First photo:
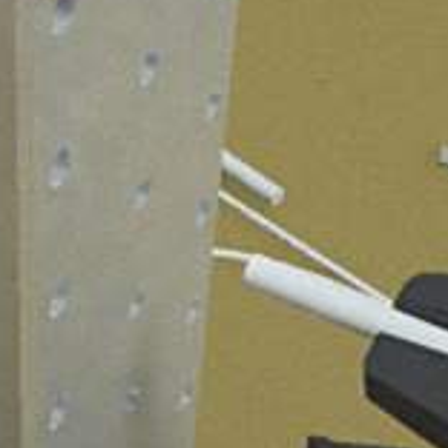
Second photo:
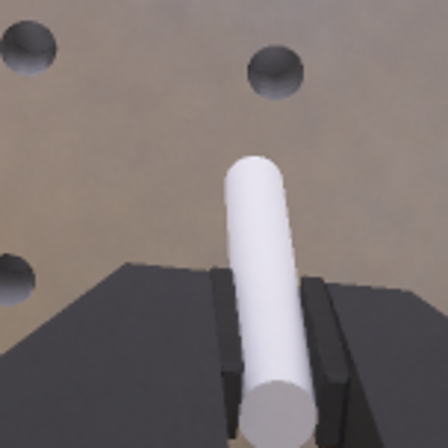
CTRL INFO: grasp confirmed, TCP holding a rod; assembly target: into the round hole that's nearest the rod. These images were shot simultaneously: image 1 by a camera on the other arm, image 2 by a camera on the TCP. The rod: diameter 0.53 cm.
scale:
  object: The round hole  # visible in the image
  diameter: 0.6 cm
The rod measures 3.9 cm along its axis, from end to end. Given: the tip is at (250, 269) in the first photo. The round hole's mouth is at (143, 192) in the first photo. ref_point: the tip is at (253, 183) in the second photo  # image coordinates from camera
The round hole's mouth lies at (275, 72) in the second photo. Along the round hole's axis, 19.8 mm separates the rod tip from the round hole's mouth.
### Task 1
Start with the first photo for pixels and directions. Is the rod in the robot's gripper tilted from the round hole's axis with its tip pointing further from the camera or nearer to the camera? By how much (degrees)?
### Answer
0.0°
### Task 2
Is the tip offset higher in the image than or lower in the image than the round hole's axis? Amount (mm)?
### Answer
5 mm lower
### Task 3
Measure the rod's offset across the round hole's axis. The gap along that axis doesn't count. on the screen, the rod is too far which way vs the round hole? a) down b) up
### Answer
a
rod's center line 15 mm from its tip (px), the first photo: (345, 309)
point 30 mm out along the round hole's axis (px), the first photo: (323, 265)
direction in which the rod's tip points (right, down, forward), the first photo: [-0.84, -0.30, 0.46]
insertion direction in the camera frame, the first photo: [-0.84, -0.30, 0.46]
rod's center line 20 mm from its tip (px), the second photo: (264, 285)
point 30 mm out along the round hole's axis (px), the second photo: (295, 189)
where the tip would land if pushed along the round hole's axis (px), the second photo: (246, 107)
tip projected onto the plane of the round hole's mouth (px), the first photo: (134, 221)
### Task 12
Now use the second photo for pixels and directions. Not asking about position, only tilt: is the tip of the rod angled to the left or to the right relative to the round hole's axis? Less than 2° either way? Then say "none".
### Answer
none
